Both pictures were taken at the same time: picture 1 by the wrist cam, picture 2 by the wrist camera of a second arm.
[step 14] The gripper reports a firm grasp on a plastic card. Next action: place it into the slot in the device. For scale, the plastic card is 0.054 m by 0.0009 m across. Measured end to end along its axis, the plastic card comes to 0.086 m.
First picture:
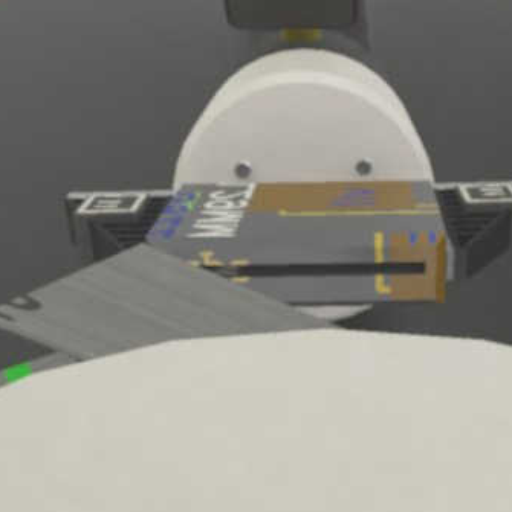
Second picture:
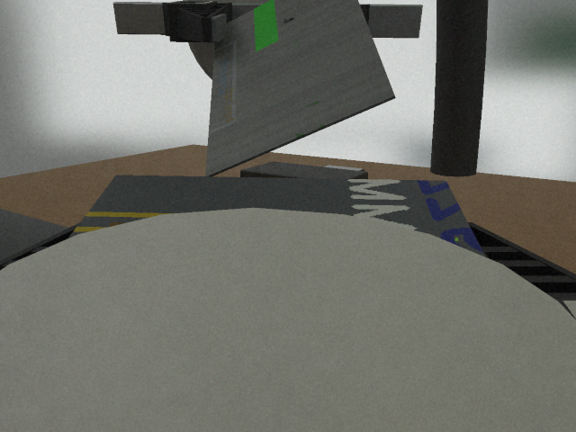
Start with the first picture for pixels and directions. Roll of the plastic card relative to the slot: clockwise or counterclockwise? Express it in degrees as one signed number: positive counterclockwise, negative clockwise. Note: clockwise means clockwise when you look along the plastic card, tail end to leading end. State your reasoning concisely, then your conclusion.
Across its leading end, its midline runs from (149, 248) to (393, 352)
Matched to the slot, that would run from (139, 308) to (405, 295)
So it's rolled about 26° clockwise
=> -26

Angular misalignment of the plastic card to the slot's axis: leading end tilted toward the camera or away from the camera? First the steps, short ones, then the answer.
If it were straight, the plastic card would be seen about 24° from end-on
It's seen about 8° from end-on
Its tail end leans 24 - 8 = 16° toward the camera, so its leading end points away from the camera
=> away

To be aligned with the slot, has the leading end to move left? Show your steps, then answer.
Leading end at (274, 301), slot at (300, 270)
Gap along the axis ≈ 26.1 mm
Pushed straight in, it lands at (285, 254)
Its miss has a component of 18.1 px left
Scale that way ≈ 4.5 px/mm
Offset = 18.1 / 4.5 = 4.0 mm
=> no

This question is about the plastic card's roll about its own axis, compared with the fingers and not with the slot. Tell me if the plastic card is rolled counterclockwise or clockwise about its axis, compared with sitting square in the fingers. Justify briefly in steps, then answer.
Across its leading end, its midline runs from (149, 248) to (393, 352)
Square in the fingers, that would run from (139, 304) to (405, 298)
So it's rolled about 25° clockwise
=> clockwise

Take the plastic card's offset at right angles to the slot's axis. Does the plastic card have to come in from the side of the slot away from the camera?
No

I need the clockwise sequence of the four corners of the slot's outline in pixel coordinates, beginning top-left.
(174, 265), (425, 261), (425, 274), (176, 278)

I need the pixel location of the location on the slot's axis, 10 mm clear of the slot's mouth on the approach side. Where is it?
(297, 287)

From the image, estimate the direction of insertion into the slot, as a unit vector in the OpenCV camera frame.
[-0.02, -0.43, 0.90]

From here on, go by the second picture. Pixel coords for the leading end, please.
(295, 140)

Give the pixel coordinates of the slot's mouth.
(276, 204)

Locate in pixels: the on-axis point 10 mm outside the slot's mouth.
(279, 182)

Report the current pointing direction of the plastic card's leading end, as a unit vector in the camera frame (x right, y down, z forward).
[0.07, 0.73, -0.68]

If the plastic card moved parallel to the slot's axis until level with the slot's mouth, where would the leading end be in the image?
(291, 188)

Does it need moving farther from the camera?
Yes.
